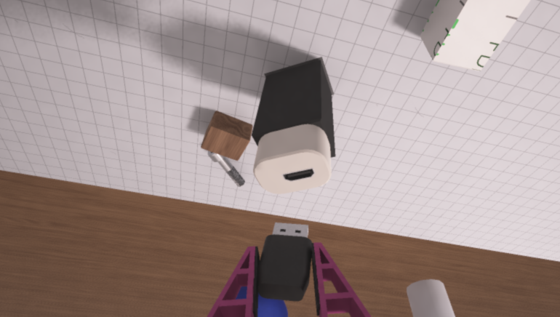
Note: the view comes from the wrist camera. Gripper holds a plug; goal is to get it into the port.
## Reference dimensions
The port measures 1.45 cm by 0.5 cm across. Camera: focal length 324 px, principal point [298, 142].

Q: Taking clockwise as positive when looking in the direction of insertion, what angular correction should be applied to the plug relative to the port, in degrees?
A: -18°

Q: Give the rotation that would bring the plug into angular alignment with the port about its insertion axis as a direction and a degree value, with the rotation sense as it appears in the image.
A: anticlockwise 18 deg

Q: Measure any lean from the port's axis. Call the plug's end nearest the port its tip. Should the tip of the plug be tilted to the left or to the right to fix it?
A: The tip should be tilted to the left.

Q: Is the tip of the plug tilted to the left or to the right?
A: The tip is tilted to the right.

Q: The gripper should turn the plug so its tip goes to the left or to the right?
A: So the tip goes to the left.

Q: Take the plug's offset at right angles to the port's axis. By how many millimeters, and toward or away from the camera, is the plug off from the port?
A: 5 mm away from the camera.

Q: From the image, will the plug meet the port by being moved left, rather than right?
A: No

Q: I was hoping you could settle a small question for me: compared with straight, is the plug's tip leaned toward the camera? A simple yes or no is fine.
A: No
